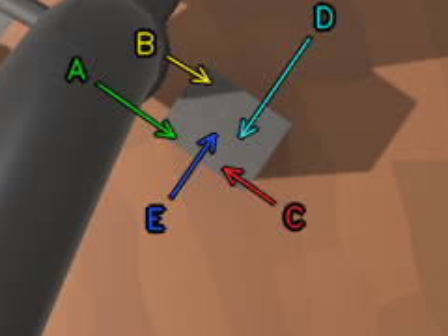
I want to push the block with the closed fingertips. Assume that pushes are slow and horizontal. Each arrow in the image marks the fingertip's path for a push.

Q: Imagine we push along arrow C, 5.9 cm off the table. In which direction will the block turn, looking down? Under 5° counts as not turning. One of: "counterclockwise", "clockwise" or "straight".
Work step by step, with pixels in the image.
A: The push goes from (273, 202) to (224, 169).
In the image, it goes mostly left.
The center of mass is at (223, 124).
The push's line passes below the center of mass.
Pushing left, below the center of mass, turns it clockwise.
Answer: clockwise
